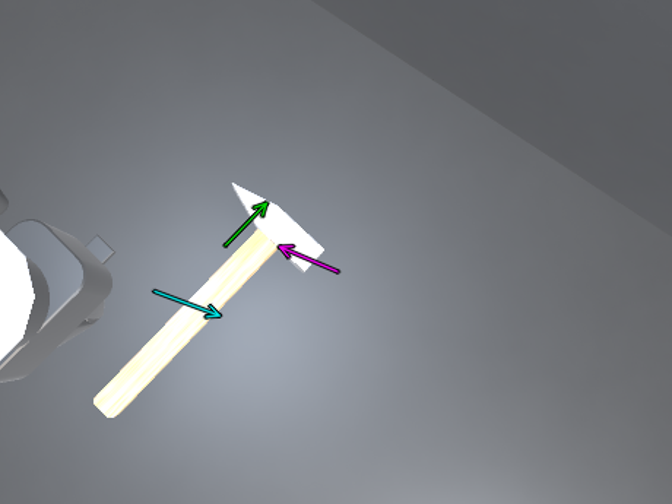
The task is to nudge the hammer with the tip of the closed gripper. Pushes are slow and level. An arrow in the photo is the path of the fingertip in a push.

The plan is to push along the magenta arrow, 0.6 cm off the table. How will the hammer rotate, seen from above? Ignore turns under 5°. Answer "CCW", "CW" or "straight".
straight

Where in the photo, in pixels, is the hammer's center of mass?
(269, 241)

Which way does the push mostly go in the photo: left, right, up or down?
left
